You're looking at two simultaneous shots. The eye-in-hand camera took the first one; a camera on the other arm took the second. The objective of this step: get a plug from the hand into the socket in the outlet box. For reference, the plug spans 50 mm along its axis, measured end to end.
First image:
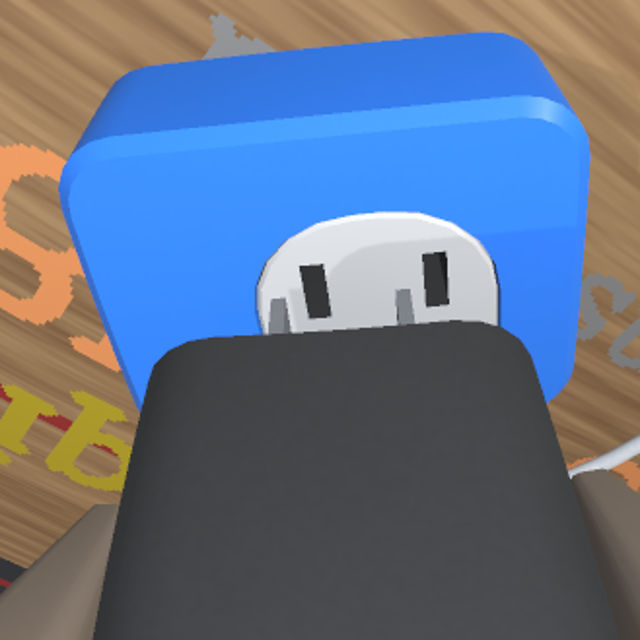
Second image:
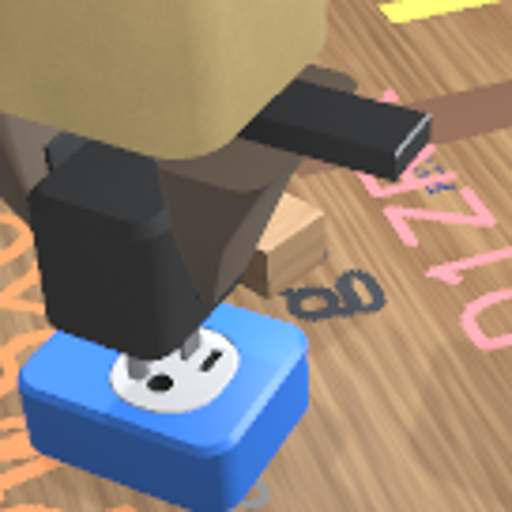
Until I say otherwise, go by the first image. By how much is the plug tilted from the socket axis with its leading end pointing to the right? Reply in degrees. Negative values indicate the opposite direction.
0
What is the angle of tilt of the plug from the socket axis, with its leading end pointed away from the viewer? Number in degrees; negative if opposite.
1
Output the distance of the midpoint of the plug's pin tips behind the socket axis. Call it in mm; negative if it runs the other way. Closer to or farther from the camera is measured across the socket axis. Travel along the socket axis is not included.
1.9
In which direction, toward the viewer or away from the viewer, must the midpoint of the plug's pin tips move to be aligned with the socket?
Toward
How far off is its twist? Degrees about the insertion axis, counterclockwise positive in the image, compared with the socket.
-2
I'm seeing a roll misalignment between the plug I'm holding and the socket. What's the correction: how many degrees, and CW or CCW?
2° CCW
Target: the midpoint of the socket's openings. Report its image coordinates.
(380, 322)
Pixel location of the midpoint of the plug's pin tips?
(347, 351)
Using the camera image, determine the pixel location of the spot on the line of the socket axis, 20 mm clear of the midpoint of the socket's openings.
(394, 466)
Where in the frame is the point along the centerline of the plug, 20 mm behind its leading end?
(353, 497)
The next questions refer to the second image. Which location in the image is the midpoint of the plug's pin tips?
(153, 358)
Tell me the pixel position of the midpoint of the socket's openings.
(174, 366)
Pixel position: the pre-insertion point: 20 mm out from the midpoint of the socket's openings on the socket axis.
(165, 295)
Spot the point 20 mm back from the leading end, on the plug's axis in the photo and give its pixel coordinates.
(146, 285)
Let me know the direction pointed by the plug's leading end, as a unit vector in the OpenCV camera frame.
[0.03, 0.79, 0.61]
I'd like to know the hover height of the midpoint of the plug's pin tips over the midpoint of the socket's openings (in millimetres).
2.2
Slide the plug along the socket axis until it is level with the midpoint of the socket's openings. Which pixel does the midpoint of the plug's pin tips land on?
(154, 366)
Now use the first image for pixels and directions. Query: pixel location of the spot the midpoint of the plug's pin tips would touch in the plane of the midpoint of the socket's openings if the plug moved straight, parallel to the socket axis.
(346, 337)
